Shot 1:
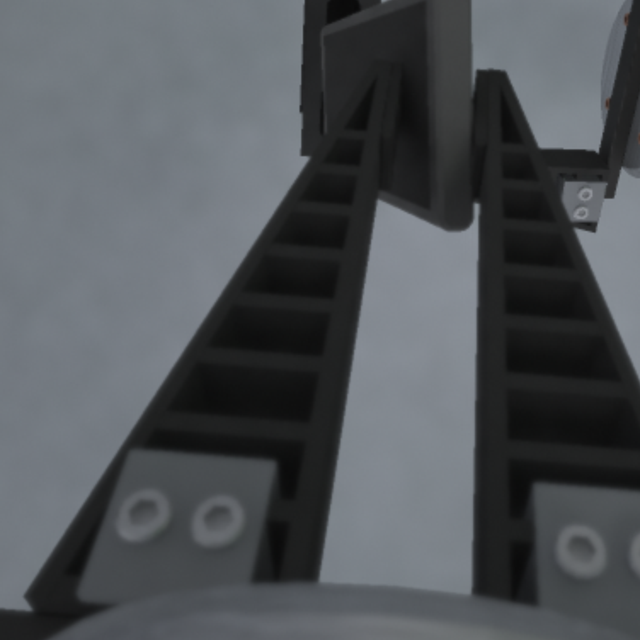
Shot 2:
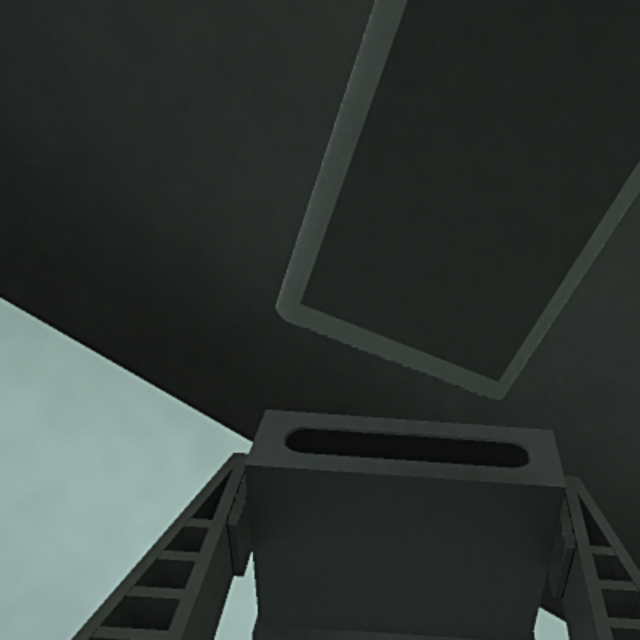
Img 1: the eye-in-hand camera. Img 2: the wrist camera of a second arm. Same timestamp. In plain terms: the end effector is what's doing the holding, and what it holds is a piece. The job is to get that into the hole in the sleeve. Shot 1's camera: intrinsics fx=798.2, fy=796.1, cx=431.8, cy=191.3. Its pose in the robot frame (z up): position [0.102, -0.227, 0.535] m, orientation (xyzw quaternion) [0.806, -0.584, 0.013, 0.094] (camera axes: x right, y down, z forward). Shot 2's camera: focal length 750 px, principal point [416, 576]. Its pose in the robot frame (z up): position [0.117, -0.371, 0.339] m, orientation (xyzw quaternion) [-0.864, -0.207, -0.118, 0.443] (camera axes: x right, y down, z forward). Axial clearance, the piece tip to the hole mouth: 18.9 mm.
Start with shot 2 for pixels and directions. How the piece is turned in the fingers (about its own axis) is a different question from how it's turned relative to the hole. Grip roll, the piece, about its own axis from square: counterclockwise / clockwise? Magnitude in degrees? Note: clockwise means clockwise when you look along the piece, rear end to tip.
6° counterclockwise
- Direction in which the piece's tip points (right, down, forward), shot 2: [-0.40, 0.57, 0.71]
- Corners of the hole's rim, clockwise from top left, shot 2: [290, 425], [526, 442], [530, 468], [282, 450]
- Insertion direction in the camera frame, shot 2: [-0.07, 0.77, 0.63]
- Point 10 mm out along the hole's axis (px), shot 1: [340, 81]
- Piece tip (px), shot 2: [393, 353]
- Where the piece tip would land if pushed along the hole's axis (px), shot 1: [333, 82]
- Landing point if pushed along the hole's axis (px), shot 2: [389, 440]
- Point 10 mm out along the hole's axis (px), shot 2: [411, 401]
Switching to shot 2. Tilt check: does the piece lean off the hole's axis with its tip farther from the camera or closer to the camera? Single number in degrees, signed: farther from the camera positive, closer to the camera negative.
11
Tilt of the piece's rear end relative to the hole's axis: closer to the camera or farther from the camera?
Closer
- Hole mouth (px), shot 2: [408, 446]
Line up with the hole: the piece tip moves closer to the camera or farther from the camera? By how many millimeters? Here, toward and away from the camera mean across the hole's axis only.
1.8 mm closer
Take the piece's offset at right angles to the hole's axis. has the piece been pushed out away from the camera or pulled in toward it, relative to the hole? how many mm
pushed out away from the camera, 1.8 mm
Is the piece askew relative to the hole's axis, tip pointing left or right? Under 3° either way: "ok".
Left
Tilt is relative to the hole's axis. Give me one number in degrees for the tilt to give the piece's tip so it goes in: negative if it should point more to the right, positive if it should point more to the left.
-20°
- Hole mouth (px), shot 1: [339, 71]
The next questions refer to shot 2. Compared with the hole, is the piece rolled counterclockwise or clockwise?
Counterclockwise
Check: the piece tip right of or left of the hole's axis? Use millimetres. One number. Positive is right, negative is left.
-3.9
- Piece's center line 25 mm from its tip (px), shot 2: [450, 237]
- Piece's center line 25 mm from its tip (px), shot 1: [353, 103]
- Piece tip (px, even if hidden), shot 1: [334, 102]
